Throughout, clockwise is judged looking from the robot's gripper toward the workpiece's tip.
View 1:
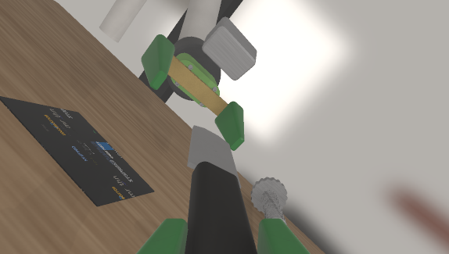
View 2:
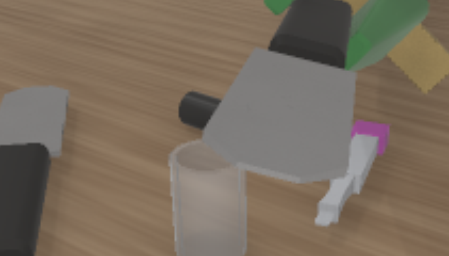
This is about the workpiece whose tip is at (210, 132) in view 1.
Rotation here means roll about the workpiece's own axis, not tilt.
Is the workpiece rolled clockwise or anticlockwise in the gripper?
clockwise
